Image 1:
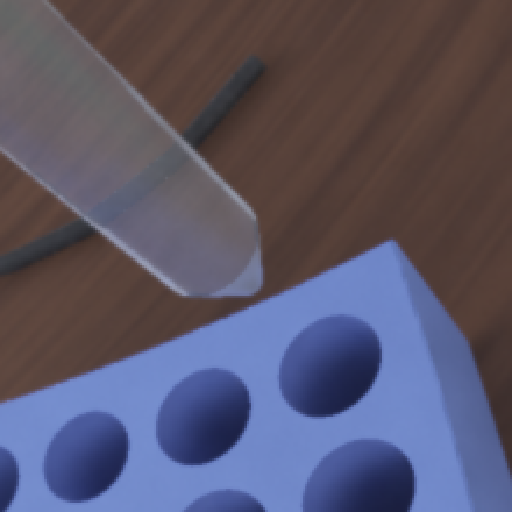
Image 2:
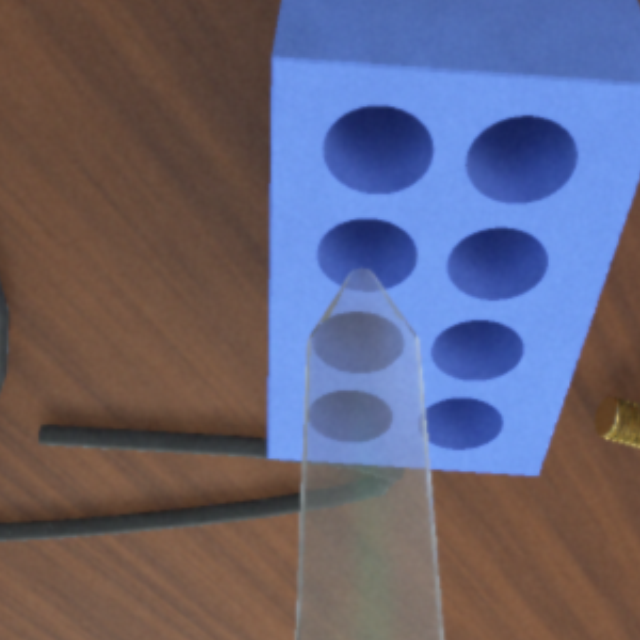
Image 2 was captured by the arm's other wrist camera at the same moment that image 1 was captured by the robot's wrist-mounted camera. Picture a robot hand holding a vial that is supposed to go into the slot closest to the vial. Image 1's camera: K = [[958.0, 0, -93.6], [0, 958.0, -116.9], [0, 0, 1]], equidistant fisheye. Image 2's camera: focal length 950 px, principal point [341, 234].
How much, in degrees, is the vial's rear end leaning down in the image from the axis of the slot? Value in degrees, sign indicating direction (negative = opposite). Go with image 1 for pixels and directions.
1
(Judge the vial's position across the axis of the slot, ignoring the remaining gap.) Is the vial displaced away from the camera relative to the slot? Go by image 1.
Yes
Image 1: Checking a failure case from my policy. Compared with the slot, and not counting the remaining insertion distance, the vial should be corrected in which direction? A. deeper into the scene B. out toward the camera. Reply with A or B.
B
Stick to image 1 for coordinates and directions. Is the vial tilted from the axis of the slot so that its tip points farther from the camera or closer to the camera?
Farther
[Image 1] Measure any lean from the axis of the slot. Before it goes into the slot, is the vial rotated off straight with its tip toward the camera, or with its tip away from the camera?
It's rotated with its tip away from the camera.
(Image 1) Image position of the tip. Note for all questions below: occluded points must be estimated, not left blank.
[250, 283]
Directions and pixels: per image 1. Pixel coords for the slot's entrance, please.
[329, 365]
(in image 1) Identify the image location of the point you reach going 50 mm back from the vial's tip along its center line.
[44, 96]
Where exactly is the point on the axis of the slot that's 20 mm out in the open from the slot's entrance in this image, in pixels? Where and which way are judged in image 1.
[279, 319]
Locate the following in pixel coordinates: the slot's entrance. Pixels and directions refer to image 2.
[378, 151]
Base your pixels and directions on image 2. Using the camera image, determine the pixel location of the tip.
[361, 277]
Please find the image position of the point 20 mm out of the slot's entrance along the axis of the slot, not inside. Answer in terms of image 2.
[377, 234]
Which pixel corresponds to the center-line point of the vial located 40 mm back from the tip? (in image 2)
[367, 542]
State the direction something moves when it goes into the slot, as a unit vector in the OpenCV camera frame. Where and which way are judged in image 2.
[0.04, -0.67, 0.75]
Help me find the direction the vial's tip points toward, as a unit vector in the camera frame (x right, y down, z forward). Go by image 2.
[0.00, -0.67, 0.75]
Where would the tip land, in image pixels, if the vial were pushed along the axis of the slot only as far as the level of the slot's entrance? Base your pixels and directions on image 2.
[365, 151]
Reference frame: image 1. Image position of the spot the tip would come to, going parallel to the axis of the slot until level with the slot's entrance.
[326, 354]
